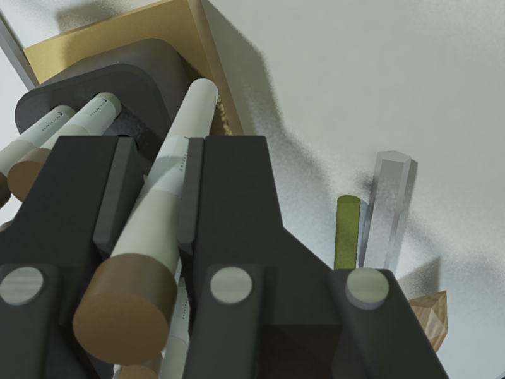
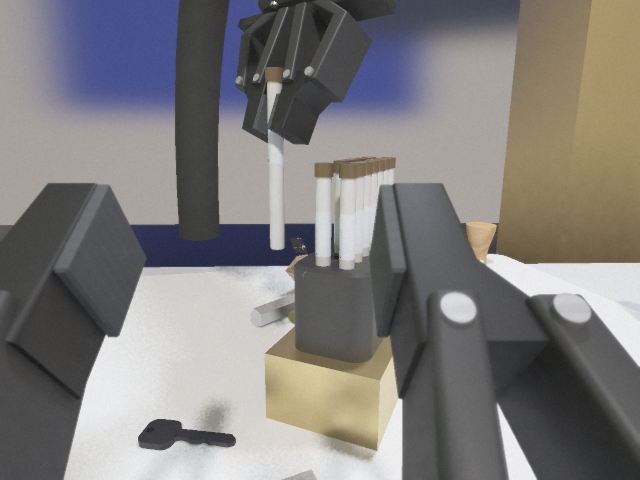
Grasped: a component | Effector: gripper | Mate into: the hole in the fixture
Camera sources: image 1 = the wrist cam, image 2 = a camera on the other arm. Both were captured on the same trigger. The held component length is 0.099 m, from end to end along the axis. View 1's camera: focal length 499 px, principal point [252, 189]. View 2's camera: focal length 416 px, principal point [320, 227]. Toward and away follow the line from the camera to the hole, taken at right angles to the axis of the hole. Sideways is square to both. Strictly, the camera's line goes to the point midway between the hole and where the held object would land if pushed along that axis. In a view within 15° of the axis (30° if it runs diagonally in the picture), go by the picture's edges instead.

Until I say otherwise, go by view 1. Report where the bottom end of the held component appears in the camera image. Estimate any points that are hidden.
[203, 92]
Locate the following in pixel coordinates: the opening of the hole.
[124, 148]
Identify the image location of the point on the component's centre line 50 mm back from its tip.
[181, 157]
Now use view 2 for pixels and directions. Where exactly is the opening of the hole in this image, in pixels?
[332, 257]
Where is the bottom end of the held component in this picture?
[277, 248]
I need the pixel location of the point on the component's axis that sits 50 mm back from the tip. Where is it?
[276, 161]
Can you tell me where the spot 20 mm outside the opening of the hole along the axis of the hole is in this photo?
[332, 223]
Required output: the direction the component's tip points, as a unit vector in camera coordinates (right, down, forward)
[0.00, 0.98, 0.21]
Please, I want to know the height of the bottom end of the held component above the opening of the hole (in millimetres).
4.9 mm
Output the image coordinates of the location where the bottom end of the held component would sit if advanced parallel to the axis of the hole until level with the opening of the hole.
[277, 256]
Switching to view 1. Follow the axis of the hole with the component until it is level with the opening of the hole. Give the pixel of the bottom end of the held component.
[205, 88]
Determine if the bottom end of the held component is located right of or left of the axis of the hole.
right
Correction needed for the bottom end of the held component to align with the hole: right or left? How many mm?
left, 12.7 mm
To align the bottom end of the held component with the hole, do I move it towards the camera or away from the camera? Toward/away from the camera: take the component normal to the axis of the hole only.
away
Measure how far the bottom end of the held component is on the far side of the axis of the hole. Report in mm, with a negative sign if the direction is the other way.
-29.4
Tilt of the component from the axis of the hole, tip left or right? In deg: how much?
0°
